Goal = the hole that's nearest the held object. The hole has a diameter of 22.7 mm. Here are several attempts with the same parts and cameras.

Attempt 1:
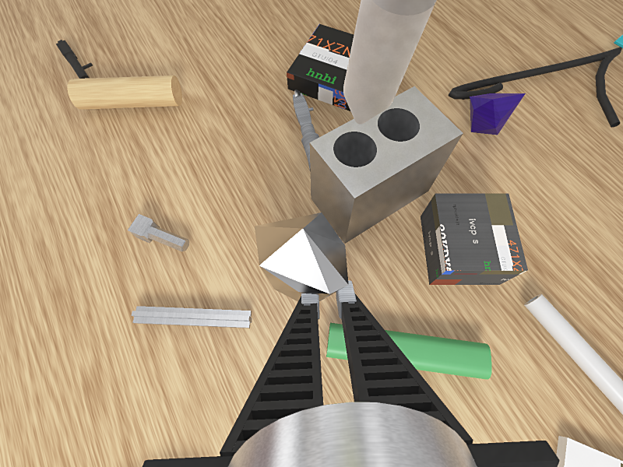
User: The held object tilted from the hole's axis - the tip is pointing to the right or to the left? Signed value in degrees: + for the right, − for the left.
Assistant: -4.7
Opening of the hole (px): (355, 148)
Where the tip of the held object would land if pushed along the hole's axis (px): (355, 148)
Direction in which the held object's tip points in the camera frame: [-0.06, 0.26, 0.96]

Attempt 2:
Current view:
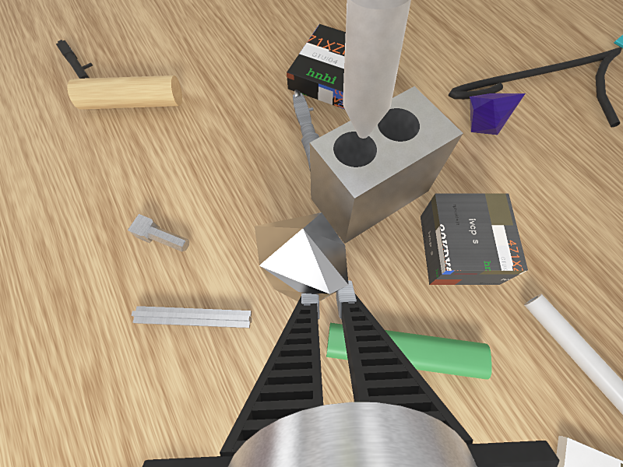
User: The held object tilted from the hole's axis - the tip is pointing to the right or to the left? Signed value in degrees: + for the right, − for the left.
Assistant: 3.3
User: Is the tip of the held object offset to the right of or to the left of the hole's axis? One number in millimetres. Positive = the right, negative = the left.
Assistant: 2.7
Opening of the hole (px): (355, 148)
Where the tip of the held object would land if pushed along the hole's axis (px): (360, 148)
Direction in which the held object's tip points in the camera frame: [0.04, 0.48, 0.88]

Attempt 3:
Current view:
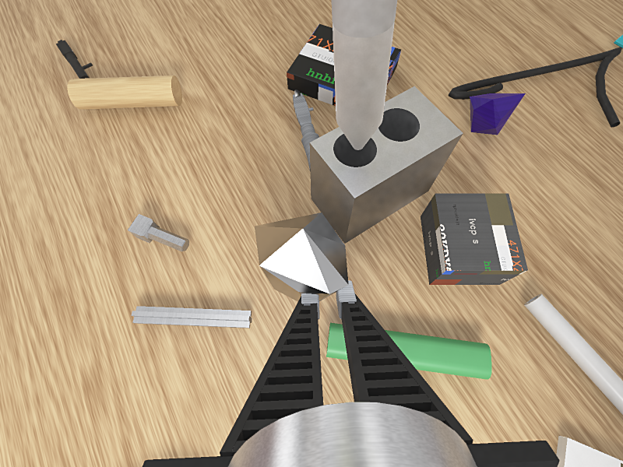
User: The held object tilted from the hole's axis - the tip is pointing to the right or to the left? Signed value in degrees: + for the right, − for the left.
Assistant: 5.5
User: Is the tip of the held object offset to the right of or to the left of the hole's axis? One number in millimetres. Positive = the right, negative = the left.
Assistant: 1.3
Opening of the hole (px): (355, 148)
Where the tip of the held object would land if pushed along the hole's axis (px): (357, 151)
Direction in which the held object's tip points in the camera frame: [0.09, 0.45, 0.89]

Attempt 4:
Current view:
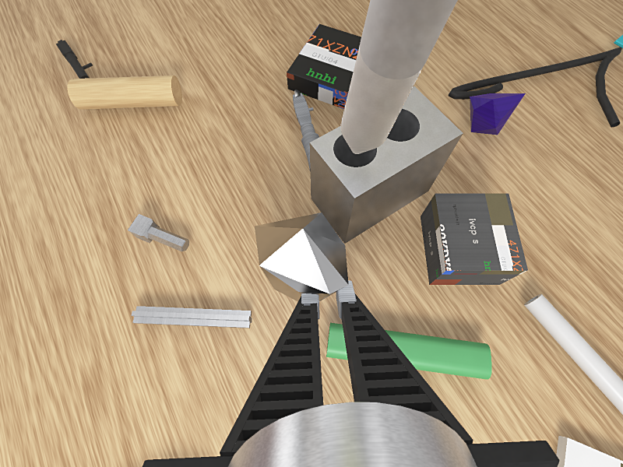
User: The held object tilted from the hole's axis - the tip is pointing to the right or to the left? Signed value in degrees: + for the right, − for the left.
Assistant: -5.2
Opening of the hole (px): (355, 148)
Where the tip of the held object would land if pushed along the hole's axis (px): (354, 159)
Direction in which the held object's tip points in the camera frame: [-0.06, 0.24, 0.97]

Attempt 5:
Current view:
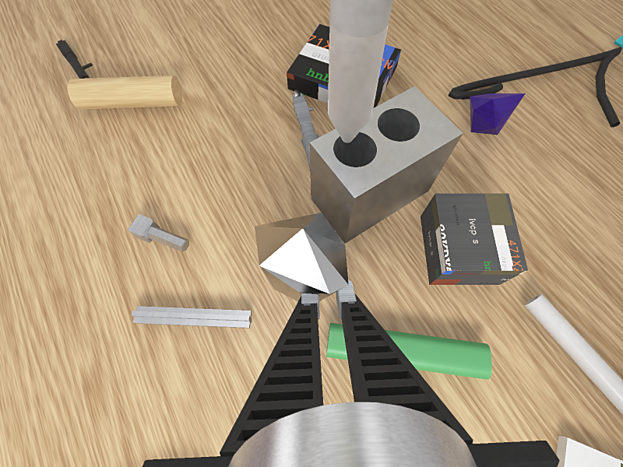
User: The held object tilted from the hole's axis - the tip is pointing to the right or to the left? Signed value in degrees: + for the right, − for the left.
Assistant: 1.3
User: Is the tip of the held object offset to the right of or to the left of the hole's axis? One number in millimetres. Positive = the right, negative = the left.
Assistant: -4.9
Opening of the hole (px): (355, 148)
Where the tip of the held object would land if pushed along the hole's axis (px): (347, 139)
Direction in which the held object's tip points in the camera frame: [0.02, 0.43, 0.90]

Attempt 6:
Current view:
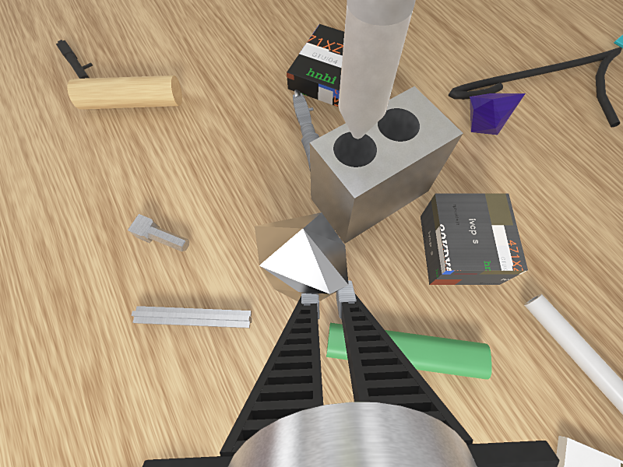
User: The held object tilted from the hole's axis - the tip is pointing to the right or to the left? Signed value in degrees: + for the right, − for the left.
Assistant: 0.0
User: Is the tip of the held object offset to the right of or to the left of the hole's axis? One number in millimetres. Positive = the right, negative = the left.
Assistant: 0.0
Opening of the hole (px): (355, 148)
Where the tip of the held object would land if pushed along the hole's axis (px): (355, 148)
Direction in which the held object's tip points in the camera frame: [0.00, 0.39, 0.92]

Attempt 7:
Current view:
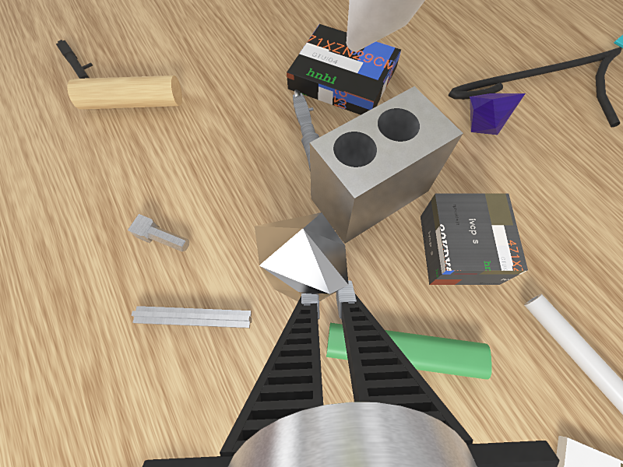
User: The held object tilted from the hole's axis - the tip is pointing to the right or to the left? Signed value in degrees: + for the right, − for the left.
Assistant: -22.1
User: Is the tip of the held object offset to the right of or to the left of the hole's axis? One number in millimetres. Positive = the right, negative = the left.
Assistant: -7.0
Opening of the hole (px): (355, 148)
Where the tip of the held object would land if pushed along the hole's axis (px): (340, 153)
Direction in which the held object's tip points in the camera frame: [-0.35, 0.23, 0.91]

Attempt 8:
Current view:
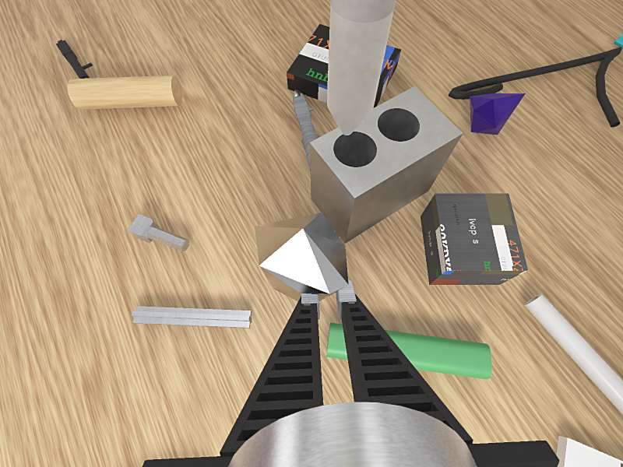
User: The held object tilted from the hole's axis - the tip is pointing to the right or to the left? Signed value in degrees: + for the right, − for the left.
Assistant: 0.2
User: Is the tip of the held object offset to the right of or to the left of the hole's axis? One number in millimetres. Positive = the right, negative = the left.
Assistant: -5.5
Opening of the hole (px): (355, 148)
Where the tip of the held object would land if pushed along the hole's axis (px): (345, 143)
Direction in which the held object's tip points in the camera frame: [0.01, 0.39, 0.92]
